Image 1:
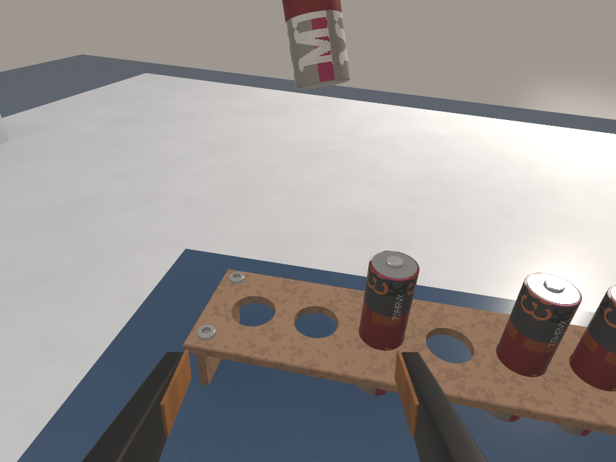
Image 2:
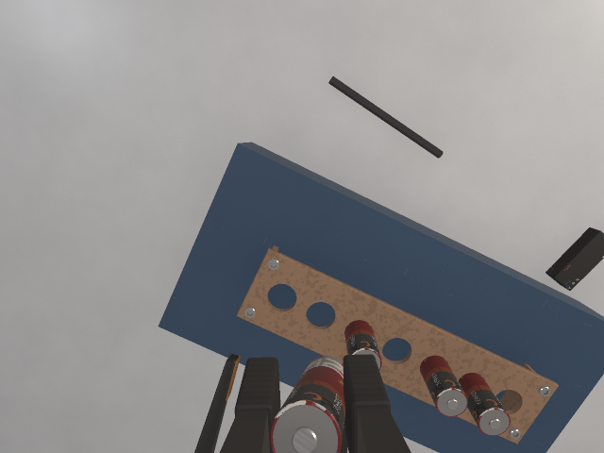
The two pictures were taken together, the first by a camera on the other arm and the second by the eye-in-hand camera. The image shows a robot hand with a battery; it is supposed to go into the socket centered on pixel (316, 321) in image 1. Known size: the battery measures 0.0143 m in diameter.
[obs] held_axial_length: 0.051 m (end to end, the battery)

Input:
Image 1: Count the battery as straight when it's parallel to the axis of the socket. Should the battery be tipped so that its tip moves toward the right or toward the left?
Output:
Its tip should move toward the left.
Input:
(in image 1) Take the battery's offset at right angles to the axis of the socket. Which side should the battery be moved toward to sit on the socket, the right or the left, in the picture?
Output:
right
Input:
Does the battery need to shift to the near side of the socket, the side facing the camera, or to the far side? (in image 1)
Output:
near
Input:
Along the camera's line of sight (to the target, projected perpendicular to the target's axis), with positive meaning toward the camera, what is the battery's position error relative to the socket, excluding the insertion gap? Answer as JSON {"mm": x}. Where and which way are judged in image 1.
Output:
{"mm": -11.8}
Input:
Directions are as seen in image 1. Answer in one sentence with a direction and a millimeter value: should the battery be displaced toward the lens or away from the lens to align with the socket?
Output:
It should be displaced 11.8 mm toward the lens.
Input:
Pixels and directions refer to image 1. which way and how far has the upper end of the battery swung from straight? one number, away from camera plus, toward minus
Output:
+17°
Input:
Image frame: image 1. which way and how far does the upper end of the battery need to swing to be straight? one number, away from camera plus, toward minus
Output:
-17°
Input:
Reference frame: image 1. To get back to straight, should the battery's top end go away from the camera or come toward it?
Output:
Toward
